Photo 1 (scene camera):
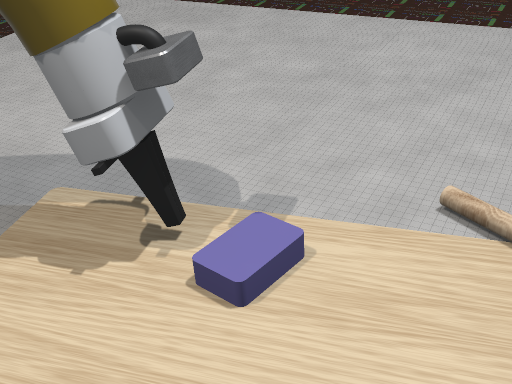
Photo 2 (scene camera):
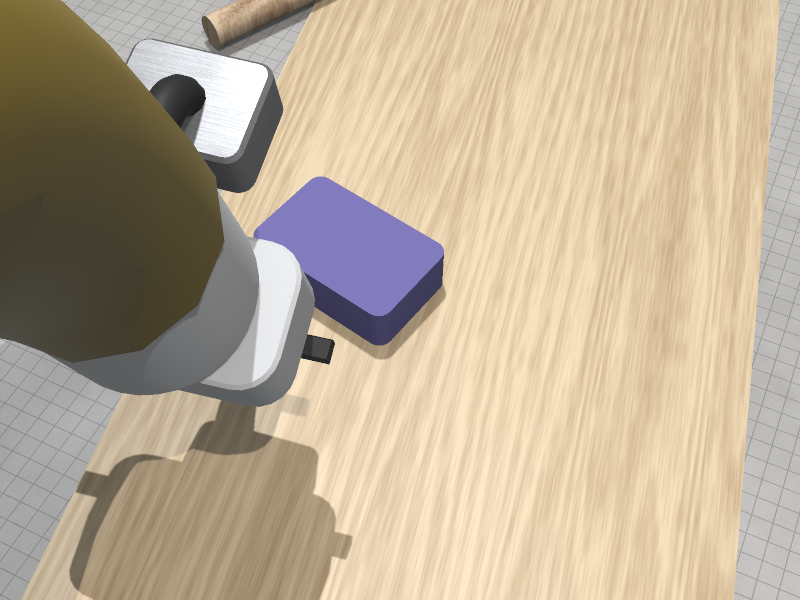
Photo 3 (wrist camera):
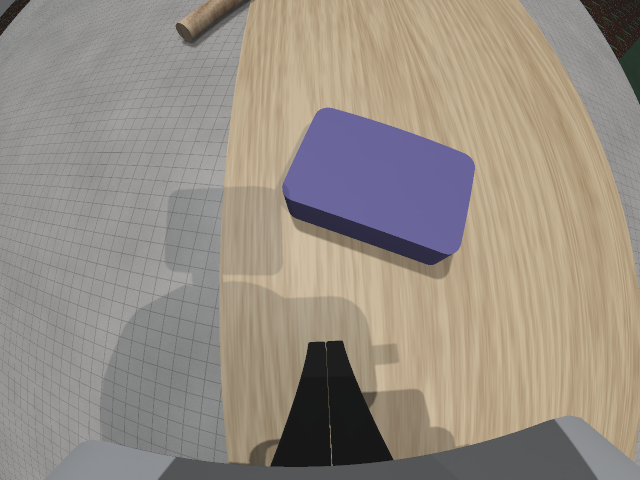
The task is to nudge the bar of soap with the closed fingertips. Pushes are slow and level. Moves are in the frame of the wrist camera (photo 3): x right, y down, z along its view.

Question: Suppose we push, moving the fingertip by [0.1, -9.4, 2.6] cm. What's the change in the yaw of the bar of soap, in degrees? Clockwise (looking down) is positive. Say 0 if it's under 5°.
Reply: 45
